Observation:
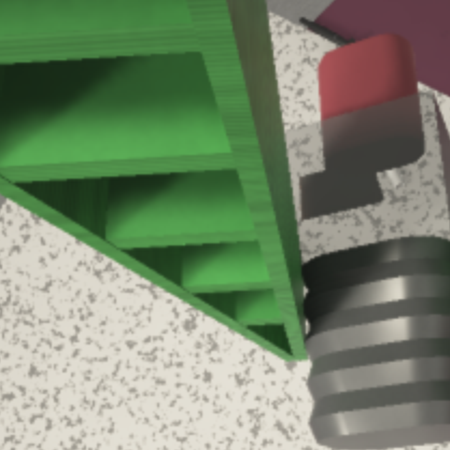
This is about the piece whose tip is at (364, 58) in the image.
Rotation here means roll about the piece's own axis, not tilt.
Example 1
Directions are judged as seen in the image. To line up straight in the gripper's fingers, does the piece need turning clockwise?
Yes
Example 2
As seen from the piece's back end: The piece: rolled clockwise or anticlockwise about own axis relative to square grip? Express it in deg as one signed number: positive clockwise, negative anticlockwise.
-19
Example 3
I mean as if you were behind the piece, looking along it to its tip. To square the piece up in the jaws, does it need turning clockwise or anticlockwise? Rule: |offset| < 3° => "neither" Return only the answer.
Clockwise
